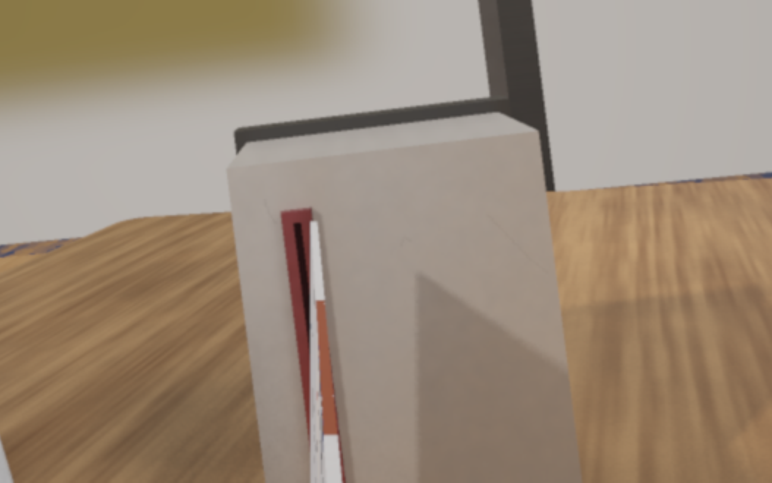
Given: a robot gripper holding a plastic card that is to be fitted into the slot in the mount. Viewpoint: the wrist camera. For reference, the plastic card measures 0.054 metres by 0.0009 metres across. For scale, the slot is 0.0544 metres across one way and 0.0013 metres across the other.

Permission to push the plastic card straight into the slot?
No. Swing the plastic card's rear end 2.1° left, pivoting on its tip. Roll it 7.1° counterclockwise, as seen from its rear end. Shift the plastic card 0.5 mm right and 3.1 mm away from the camera. Then guide it straight in.
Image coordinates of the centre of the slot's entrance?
[318, 390]
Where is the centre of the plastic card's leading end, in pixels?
[313, 407]
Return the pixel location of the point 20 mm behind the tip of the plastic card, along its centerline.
[316, 470]
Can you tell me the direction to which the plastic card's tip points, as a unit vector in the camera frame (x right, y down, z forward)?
[0.00, 0.00, 1.00]
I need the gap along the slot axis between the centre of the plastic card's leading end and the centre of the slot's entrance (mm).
14.6 mm
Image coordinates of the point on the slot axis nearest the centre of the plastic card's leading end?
[316, 429]
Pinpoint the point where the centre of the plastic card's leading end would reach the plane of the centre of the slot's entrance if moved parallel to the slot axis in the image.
[315, 371]
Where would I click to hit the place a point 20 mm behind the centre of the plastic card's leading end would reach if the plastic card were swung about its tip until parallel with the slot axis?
[310, 472]
